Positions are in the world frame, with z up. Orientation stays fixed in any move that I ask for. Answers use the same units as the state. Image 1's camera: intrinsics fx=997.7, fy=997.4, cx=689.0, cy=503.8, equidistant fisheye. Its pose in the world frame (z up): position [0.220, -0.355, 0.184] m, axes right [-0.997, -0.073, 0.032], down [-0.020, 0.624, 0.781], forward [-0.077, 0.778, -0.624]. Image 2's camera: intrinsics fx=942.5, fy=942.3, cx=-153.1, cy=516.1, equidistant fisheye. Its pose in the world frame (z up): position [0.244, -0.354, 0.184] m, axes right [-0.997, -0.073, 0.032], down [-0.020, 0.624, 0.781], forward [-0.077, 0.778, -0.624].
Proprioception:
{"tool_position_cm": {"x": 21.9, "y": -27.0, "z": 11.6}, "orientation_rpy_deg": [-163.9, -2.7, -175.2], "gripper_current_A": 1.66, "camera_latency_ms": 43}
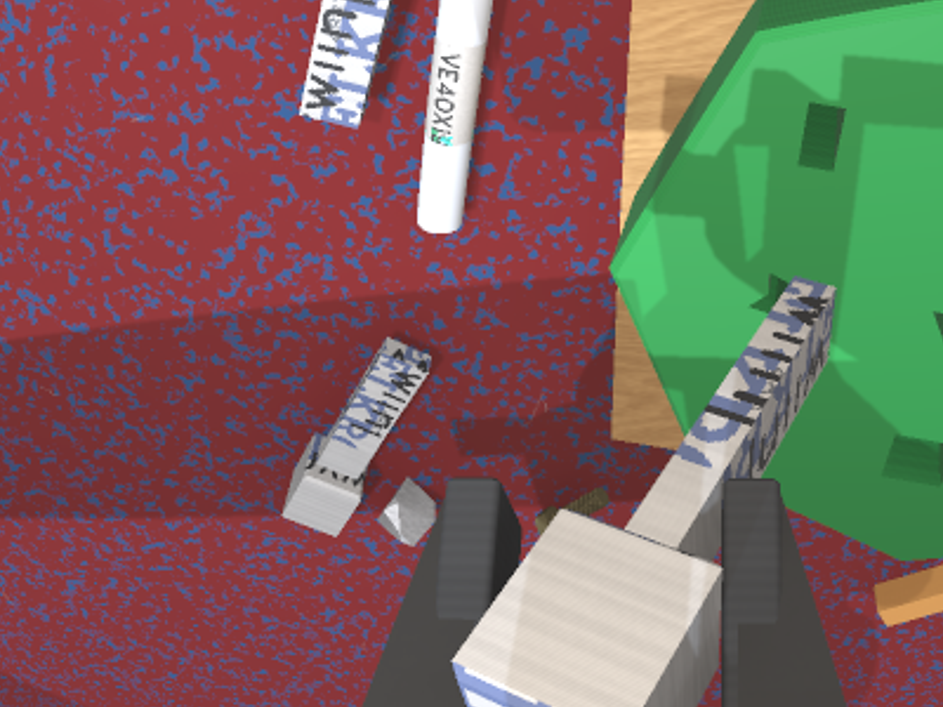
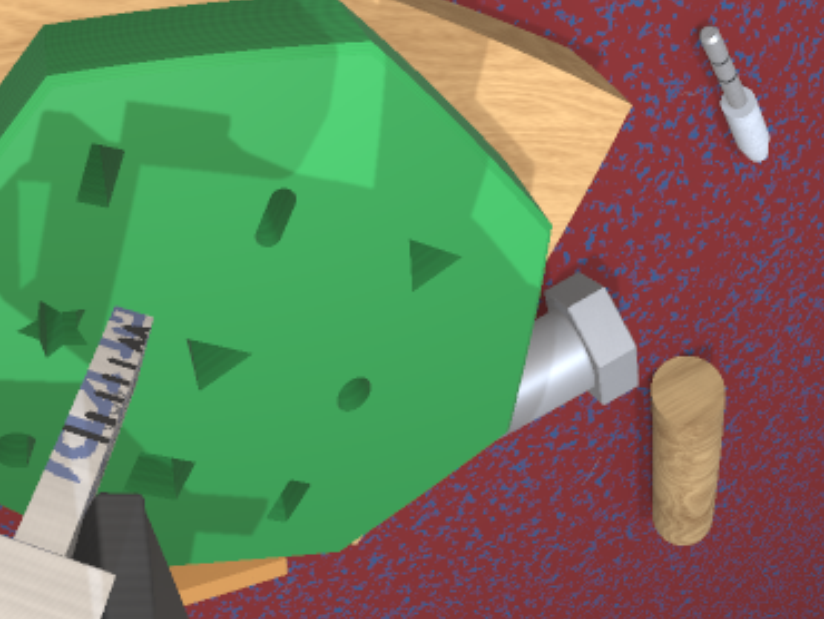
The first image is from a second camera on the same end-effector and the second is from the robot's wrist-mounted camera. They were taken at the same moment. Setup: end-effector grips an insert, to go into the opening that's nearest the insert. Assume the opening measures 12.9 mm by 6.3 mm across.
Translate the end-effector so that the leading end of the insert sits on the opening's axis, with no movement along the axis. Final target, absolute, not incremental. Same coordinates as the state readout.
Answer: {"x": 22.0, "y": -27.0, "z": 11.6}
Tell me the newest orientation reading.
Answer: [-163.9, -2.7, -175.2]
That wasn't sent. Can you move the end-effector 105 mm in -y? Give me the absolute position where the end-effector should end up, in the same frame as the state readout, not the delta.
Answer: {"x": 21.9, "y": -37.5, "z": 11.6}
